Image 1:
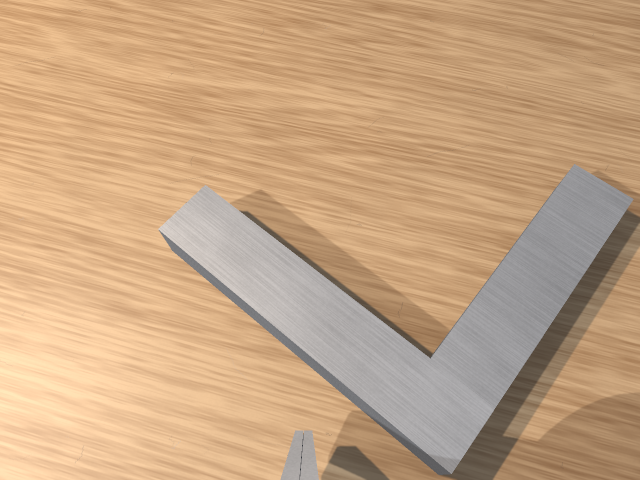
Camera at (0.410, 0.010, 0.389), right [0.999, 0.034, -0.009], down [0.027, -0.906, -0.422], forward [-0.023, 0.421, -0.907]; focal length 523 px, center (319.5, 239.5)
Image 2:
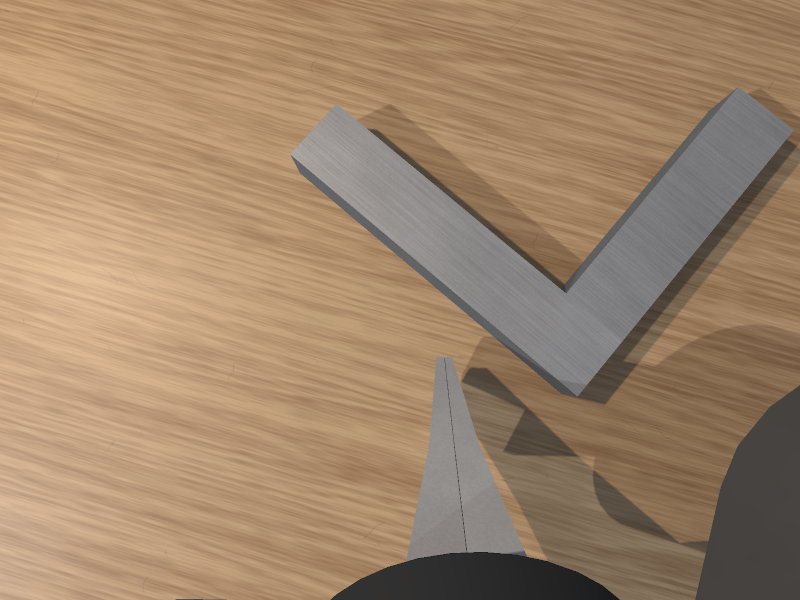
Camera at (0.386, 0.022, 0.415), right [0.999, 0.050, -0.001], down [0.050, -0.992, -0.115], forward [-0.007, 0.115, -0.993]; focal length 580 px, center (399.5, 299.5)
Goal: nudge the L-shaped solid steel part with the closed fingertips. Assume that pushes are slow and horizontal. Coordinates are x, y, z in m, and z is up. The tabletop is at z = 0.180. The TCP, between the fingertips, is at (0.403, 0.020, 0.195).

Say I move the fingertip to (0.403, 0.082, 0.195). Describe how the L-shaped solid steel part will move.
It slides, and turns clockwise by about 20° (seen from above).

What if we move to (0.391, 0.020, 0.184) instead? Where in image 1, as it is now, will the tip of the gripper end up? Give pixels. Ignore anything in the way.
(273, 451)
